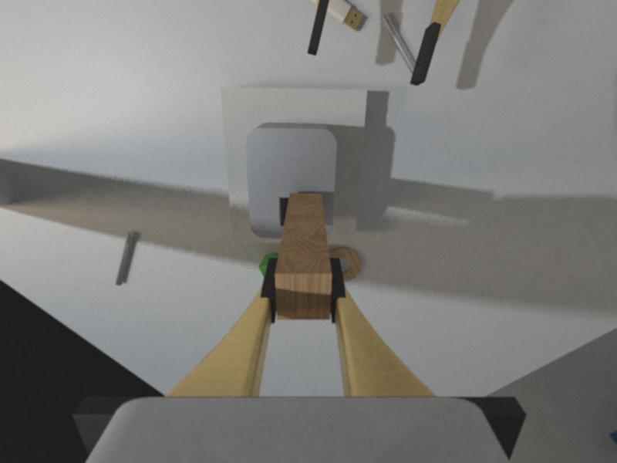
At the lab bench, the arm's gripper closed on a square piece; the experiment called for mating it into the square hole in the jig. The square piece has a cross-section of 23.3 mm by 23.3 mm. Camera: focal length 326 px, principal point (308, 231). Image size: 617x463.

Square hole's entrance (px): (295, 212)
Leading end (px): (305, 208)
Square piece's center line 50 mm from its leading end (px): (304, 235)
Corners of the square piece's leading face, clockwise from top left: (289, 193), (321, 193), (320, 222), (290, 222)
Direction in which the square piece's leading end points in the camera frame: [0.00, -0.39, 0.92]
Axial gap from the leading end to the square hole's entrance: 7.8 mm
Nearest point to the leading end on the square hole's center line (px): (295, 216)
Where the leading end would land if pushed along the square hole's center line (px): (305, 205)

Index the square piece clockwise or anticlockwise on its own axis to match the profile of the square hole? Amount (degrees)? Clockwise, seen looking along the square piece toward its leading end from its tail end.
Clockwise, 1°

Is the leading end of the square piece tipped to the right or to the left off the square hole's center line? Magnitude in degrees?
0°

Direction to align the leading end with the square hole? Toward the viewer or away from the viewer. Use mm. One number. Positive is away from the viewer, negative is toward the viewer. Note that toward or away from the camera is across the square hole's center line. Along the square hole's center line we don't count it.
7.0

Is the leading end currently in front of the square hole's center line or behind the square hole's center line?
In front
